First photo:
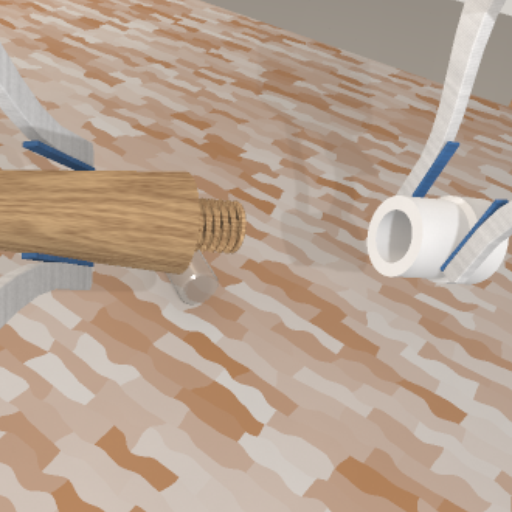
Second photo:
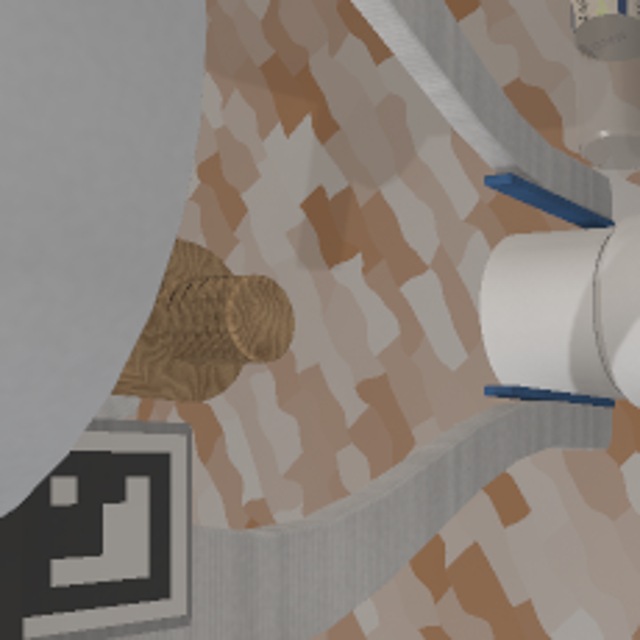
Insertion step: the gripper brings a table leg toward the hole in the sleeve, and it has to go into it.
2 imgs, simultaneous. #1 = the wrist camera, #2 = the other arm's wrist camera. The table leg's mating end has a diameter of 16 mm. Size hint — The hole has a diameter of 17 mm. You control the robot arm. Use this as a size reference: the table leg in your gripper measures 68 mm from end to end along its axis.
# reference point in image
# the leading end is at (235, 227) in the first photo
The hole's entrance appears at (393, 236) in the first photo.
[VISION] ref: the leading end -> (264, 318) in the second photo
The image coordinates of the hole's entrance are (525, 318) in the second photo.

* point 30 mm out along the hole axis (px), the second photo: (367, 325)
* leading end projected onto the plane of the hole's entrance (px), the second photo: (535, 305)
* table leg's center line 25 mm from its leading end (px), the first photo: (155, 221)
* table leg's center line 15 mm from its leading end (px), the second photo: (198, 321)
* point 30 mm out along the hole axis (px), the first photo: (312, 230)

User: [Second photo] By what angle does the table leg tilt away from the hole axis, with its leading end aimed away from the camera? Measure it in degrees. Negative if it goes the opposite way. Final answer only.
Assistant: 0

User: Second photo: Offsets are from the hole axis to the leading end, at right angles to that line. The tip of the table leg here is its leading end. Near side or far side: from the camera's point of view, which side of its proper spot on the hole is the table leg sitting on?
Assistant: Far side

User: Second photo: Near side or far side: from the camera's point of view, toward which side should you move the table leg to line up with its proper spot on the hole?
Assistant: Near side
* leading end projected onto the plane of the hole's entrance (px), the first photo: (385, 237)
